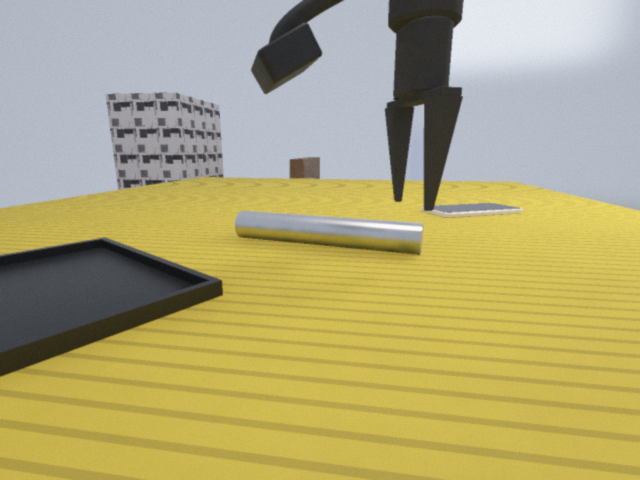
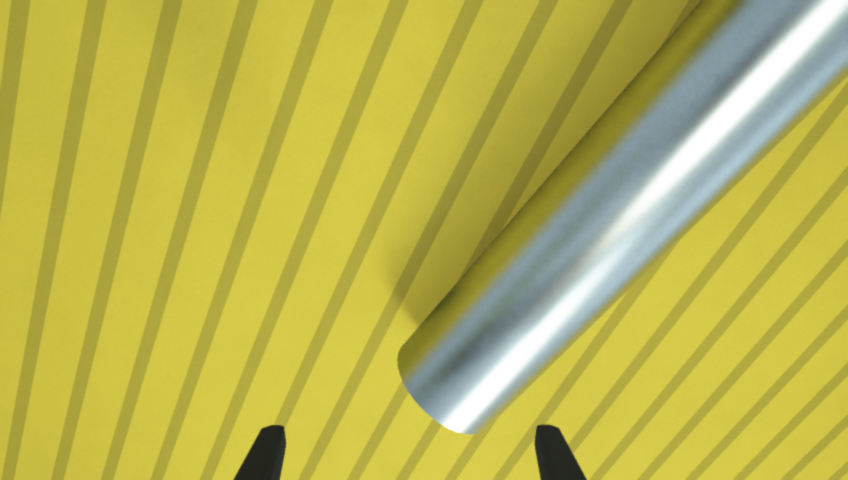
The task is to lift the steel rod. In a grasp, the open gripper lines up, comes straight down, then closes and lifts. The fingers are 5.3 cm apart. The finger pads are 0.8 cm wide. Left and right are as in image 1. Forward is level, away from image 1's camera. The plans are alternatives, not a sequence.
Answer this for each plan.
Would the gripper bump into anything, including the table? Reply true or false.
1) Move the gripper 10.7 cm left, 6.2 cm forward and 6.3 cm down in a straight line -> true
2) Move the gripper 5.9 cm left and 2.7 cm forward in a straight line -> false
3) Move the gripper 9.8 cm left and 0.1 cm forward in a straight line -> false
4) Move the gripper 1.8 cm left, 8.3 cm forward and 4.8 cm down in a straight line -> true
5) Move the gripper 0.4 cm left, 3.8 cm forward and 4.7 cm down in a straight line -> true
